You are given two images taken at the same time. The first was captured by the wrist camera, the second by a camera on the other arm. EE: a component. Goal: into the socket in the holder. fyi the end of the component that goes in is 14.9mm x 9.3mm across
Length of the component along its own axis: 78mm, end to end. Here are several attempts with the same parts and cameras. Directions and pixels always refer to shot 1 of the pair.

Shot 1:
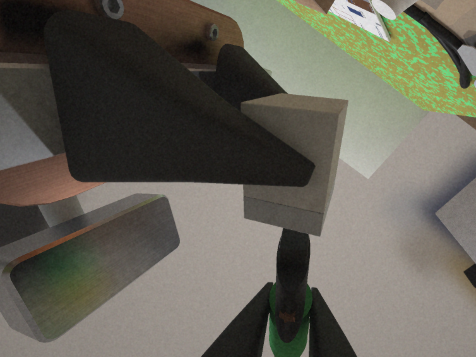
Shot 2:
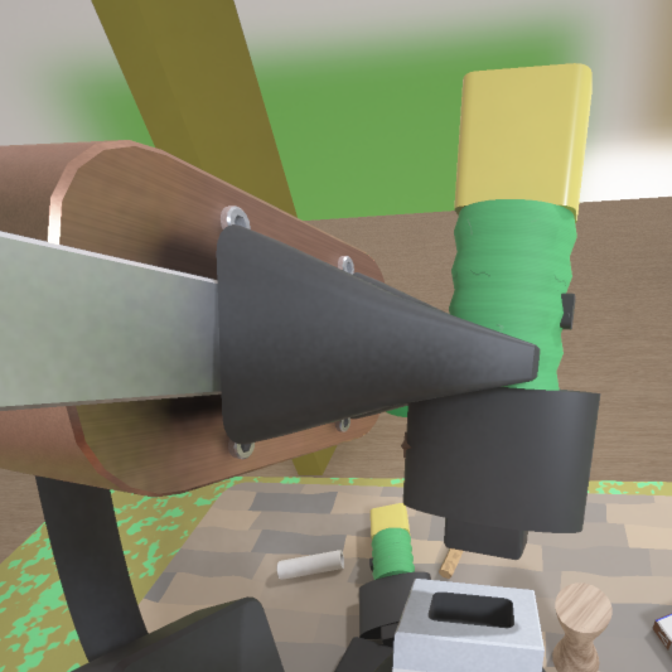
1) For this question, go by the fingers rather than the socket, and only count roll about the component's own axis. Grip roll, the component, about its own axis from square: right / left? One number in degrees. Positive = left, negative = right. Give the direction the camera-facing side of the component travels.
0
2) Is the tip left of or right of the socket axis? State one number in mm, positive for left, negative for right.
-1.1
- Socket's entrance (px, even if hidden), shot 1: x=294, y=203
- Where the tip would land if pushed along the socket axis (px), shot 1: x=298, y=201

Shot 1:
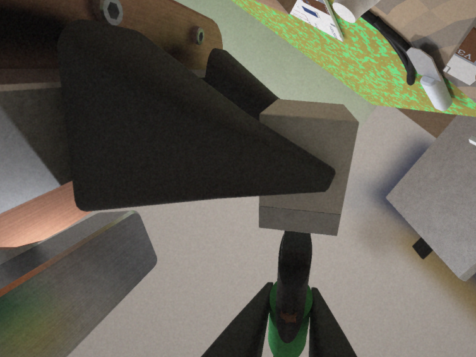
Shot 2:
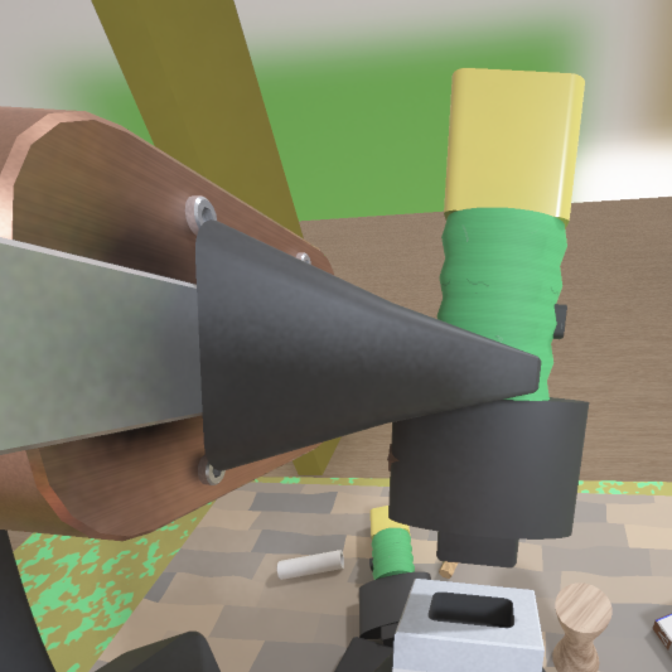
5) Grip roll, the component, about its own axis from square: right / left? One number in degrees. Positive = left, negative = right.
0
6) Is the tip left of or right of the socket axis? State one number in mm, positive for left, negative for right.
0.0
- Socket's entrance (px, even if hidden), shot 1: x=300, y=206
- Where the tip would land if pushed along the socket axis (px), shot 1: x=300, y=206

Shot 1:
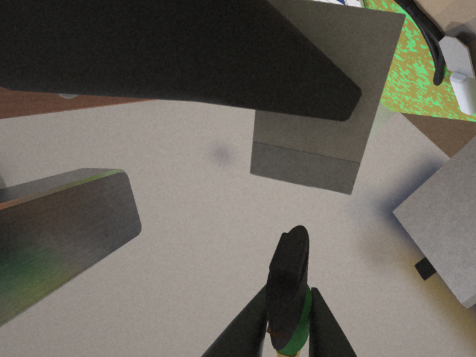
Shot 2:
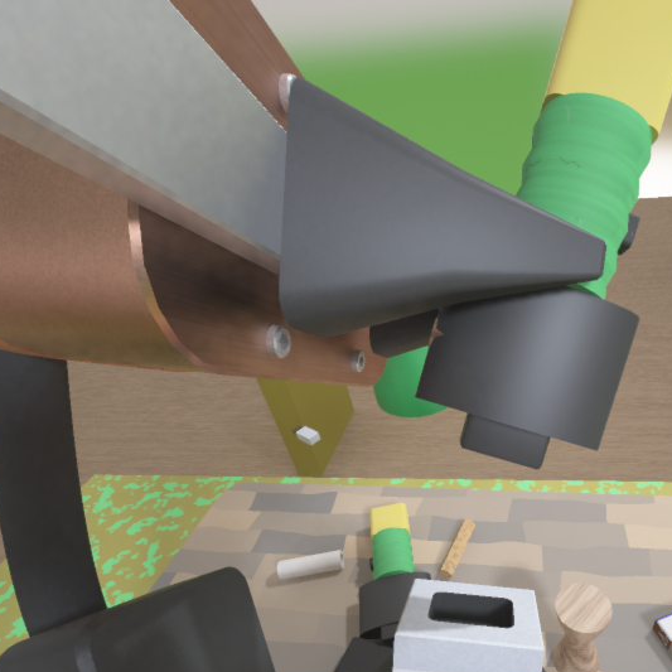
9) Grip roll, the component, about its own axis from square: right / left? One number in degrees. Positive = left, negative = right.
10
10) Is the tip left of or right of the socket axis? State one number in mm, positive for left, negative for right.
-0.2
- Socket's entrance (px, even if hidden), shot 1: x=306, y=163
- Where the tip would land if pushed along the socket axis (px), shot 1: x=307, y=160

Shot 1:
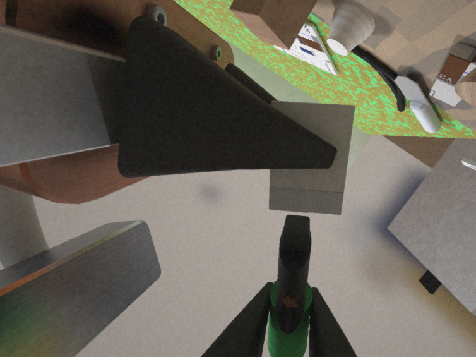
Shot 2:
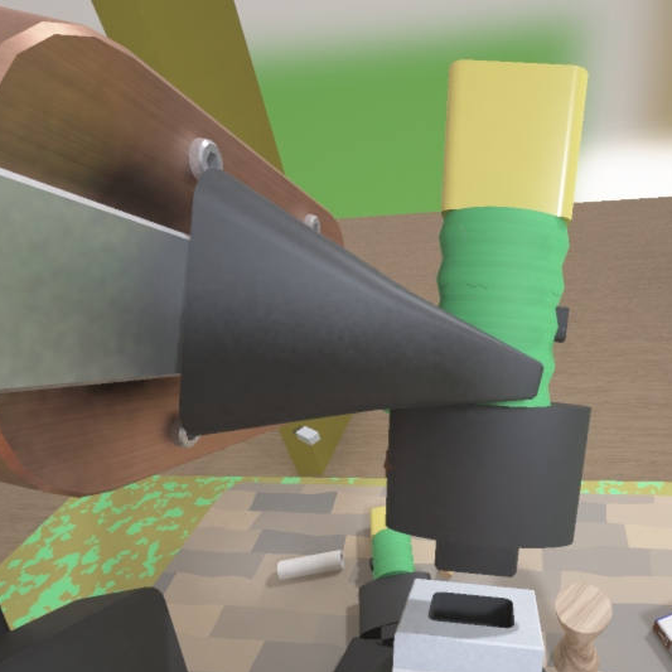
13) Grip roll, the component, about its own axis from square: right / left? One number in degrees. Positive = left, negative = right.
0
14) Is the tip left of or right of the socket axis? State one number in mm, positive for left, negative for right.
2.2
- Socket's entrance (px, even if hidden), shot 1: x=305, y=196
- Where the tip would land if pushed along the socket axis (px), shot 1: x=299, y=196

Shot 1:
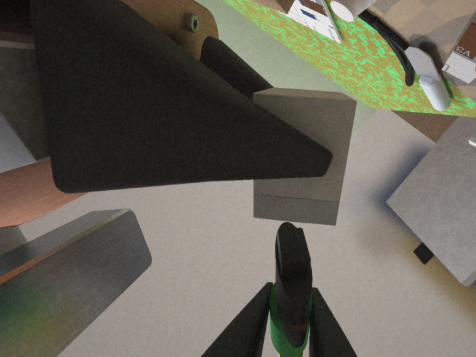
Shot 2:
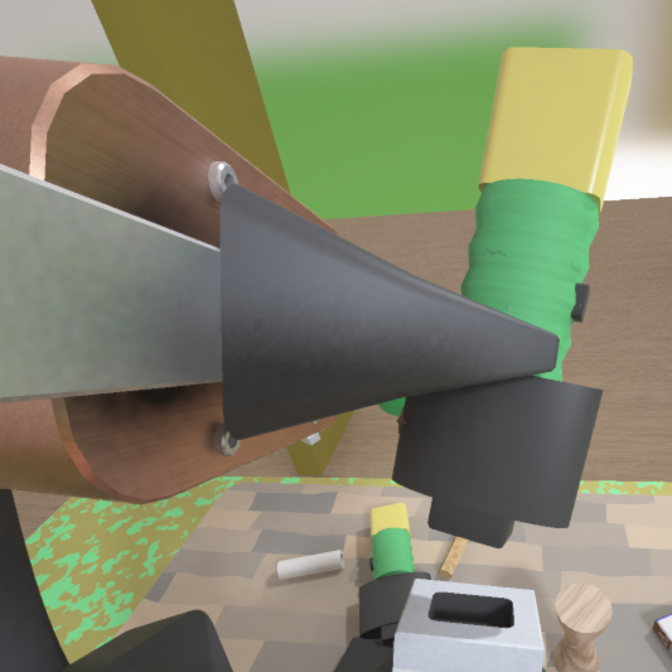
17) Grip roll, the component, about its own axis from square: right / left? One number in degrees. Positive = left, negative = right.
-14
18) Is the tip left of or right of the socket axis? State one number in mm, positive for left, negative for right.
0.1
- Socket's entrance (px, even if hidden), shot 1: x=297, y=197
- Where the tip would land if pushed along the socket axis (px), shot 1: x=296, y=200
